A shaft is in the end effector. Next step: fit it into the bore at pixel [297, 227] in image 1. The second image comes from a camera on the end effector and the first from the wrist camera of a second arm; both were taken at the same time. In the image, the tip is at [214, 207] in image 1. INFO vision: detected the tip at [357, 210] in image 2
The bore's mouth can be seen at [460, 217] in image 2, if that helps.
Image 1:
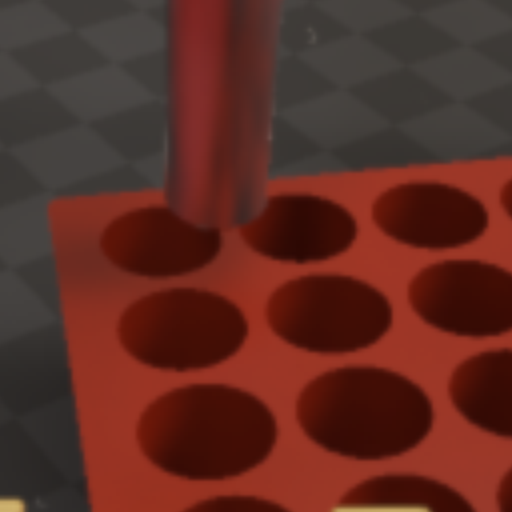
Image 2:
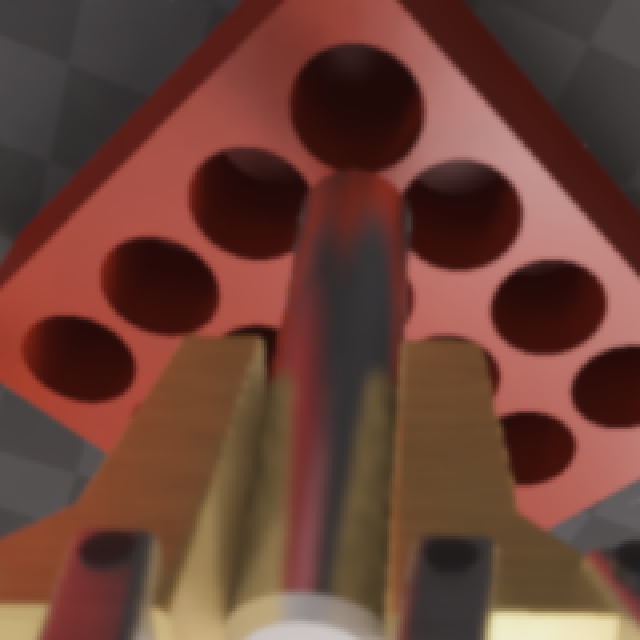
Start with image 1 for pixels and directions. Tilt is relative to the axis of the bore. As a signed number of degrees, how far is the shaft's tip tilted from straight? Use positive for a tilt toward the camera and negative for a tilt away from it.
-2°
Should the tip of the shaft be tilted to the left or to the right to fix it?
The tip should be tilted to the right.
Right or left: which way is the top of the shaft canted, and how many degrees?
Right, 3 degrees
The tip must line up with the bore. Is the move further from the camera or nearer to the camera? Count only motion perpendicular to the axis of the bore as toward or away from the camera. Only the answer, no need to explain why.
further
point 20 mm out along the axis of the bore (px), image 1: [302, 123]
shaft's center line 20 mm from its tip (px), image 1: [220, 95]
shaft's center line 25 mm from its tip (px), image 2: [345, 311]
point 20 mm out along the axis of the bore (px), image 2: [462, 283]
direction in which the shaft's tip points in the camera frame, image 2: [0.02, -0.72, 0.70]
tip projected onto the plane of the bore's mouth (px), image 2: [361, 178]
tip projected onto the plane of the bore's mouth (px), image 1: [216, 260]
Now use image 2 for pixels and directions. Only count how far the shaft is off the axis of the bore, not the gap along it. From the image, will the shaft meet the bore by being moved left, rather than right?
No
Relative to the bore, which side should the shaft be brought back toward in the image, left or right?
Right
